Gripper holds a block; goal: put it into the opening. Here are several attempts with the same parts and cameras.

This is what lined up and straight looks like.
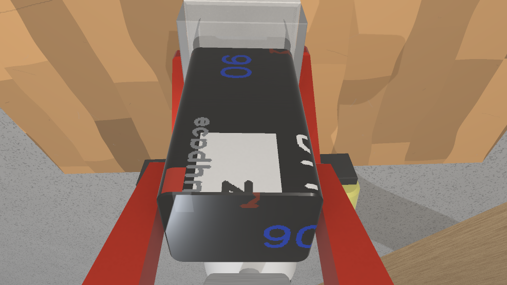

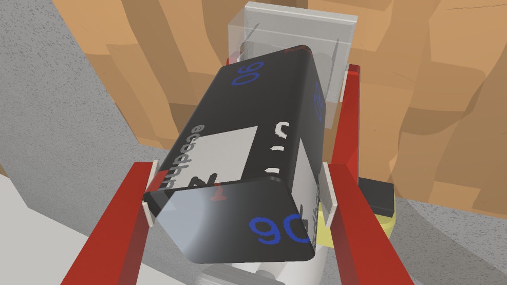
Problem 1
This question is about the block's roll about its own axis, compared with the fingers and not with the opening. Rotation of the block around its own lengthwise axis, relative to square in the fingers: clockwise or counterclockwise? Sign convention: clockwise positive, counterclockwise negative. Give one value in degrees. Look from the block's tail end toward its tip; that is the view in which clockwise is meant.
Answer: -22
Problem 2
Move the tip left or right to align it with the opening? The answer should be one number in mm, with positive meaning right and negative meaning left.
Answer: 2
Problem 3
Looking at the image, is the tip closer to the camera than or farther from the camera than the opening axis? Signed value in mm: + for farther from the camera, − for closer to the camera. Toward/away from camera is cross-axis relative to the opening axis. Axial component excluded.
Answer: -2
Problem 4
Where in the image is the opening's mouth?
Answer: [282, 80]
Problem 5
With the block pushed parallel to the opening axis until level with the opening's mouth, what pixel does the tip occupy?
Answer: [279, 74]

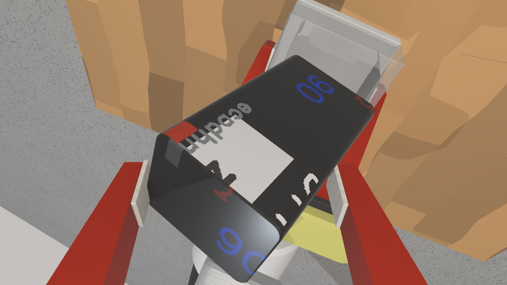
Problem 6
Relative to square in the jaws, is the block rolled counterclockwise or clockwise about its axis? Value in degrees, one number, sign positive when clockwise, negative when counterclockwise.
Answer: 21
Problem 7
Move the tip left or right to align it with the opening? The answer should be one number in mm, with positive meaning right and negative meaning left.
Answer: 1
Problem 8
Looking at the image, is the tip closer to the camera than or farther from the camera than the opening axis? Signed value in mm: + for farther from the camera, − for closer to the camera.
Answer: 2
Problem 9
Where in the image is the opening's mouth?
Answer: [323, 82]
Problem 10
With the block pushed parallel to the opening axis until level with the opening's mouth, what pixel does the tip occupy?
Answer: [321, 86]

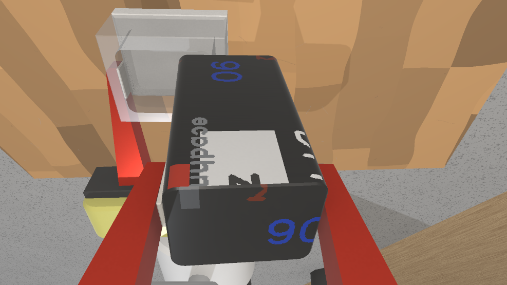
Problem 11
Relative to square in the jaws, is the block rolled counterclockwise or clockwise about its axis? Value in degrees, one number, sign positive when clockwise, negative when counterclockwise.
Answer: 2
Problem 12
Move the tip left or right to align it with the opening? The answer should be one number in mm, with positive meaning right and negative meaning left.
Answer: -26
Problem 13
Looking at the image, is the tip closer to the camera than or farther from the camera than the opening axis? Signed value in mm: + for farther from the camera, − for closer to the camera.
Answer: -9
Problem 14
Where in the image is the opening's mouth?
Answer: [167, 84]
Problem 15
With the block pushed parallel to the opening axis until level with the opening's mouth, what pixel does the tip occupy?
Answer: [229, 79]

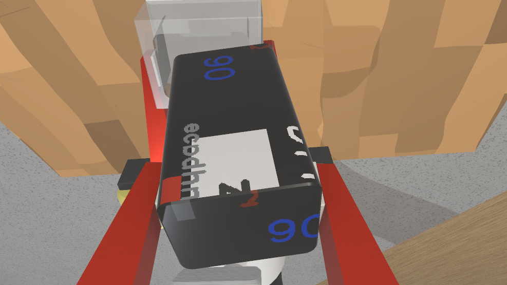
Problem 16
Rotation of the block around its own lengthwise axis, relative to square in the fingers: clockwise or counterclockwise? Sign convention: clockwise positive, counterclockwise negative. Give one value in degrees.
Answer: -6
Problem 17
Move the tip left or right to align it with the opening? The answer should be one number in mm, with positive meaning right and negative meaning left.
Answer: -11
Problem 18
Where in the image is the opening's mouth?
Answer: [204, 67]
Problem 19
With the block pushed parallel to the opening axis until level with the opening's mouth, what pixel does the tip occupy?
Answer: [228, 68]

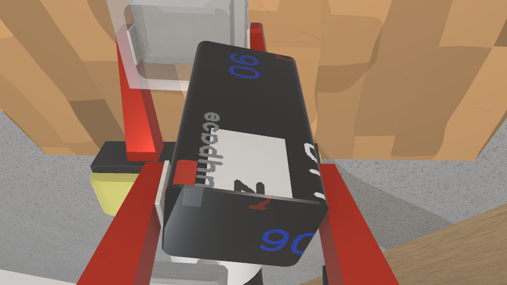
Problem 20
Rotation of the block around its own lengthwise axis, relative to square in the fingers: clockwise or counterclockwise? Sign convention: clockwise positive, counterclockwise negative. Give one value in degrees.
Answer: 10
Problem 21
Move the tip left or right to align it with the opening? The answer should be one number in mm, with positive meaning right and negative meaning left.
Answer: -27
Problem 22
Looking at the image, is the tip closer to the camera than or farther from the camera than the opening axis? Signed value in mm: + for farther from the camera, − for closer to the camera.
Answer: 5
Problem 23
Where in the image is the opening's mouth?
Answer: [180, 46]
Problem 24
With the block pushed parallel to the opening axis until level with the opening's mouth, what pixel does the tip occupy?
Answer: [242, 76]

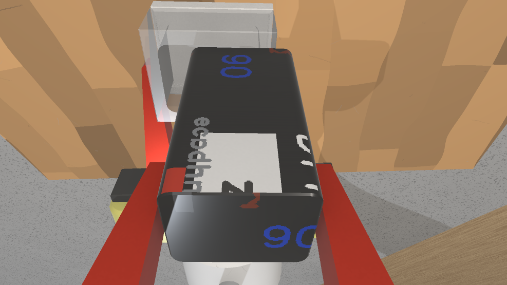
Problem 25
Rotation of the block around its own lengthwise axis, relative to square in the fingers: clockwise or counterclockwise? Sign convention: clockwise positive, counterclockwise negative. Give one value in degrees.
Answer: 0
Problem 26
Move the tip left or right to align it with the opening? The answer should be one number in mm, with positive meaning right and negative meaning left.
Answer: -13
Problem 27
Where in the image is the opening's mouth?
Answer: [211, 81]
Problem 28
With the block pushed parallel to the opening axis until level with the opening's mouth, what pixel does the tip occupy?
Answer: [241, 82]

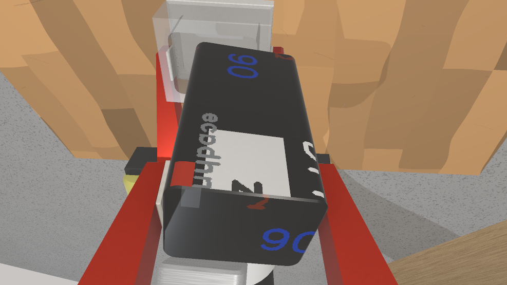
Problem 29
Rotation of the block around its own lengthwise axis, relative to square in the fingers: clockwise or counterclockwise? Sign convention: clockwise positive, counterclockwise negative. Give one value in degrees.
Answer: 8
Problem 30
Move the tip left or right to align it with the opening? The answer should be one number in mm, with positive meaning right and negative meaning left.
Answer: -14
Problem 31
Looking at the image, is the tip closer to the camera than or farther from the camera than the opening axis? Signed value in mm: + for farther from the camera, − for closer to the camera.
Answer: -8
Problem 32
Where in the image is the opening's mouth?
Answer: [213, 67]
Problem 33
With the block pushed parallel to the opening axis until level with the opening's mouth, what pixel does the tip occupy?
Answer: [246, 60]
